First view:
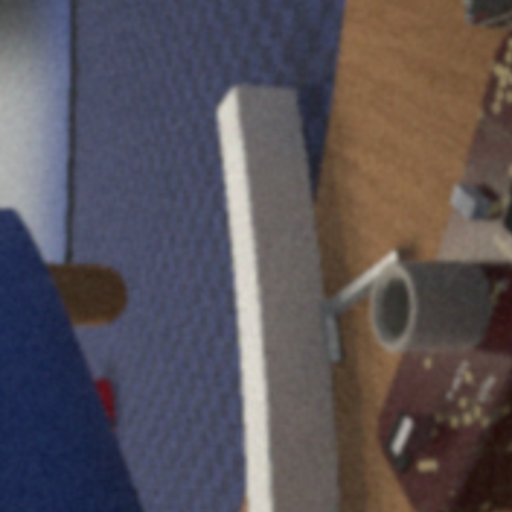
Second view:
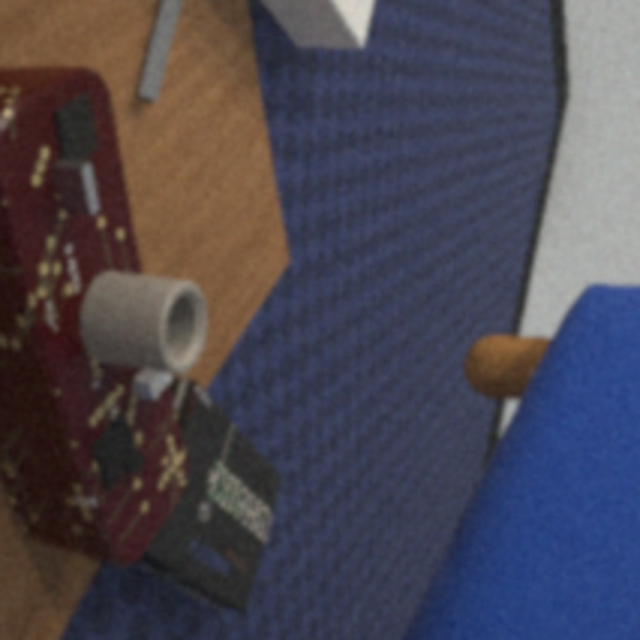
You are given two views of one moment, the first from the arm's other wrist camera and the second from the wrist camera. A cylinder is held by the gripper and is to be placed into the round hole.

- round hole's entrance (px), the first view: [391, 306]
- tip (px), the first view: [127, 295]
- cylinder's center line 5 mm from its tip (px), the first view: [93, 295]
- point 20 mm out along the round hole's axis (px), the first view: [280, 308]
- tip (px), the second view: [465, 365]
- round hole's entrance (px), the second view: [185, 328]
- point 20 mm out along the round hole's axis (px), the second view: [302, 345]
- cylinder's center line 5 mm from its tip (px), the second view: [500, 367]
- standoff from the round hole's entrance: 44.1 mm
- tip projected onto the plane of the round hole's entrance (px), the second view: [191, 328]
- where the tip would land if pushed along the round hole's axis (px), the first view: [389, 295]

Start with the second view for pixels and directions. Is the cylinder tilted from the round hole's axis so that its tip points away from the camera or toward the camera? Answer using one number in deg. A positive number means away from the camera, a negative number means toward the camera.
-2

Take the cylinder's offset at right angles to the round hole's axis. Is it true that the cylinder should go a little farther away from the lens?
No

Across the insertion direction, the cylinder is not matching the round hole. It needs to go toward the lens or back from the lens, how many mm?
Toward the lens, 1.9 mm.

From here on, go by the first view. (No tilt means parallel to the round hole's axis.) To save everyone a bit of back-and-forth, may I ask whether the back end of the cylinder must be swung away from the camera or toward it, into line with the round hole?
Toward

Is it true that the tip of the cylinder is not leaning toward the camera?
No
